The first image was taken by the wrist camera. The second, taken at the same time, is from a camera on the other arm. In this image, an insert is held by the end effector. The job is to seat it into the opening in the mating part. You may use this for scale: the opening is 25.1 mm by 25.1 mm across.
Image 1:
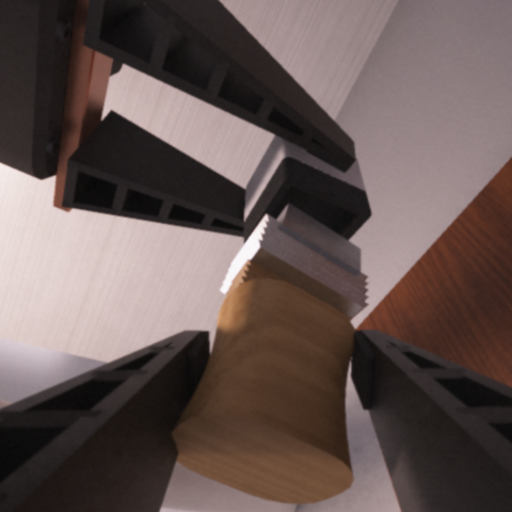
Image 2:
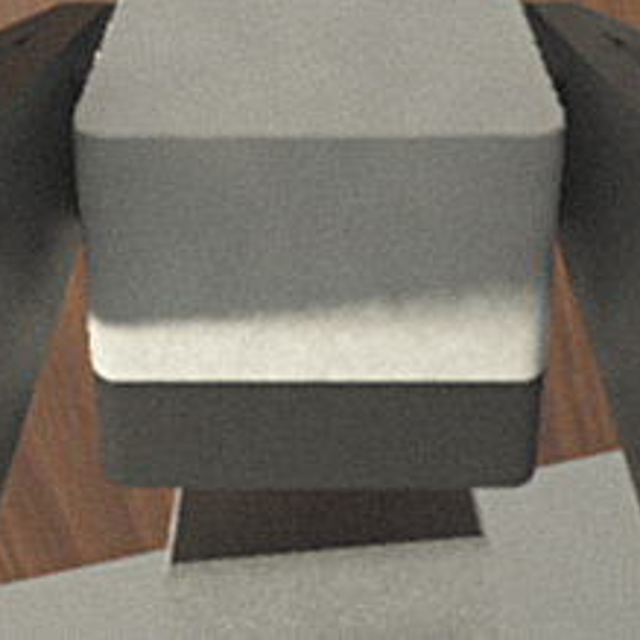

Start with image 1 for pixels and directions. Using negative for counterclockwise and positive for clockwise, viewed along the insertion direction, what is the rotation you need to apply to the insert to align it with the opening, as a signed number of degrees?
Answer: -2°

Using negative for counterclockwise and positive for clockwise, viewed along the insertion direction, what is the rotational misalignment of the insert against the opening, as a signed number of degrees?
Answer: +2°

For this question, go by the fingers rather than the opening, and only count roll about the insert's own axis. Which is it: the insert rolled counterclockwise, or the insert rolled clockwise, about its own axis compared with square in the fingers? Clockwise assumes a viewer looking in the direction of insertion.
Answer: clockwise

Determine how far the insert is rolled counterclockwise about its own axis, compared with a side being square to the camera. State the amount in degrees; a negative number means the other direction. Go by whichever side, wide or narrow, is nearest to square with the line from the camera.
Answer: -24

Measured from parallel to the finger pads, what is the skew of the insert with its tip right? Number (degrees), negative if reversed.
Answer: 9

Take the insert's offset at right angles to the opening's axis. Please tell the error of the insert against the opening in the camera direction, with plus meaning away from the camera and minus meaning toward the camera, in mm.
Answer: -1.5 mm

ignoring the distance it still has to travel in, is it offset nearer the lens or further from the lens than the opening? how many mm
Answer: nearer the lens, 1.5 mm

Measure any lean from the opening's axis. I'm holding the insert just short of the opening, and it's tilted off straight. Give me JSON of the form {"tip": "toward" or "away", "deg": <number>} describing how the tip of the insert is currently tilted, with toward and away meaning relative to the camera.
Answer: {"tip": "away", "deg": 12}

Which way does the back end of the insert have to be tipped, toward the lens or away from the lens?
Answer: Away from the lens

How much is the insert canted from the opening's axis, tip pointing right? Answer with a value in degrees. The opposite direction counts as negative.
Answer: 10
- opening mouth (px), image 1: (306, 229)
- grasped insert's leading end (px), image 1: (302, 252)
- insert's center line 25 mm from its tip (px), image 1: (290, 312)
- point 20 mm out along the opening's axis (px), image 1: (311, 278)
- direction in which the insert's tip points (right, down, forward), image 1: [0.14, -0.64, 0.76]
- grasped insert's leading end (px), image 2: (321, 451)
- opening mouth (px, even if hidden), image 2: (318, 325)
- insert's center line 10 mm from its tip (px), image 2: (329, 564)
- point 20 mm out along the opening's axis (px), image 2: (318, 507)
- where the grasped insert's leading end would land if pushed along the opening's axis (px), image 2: (321, 346)
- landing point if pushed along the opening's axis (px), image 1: (300, 226)
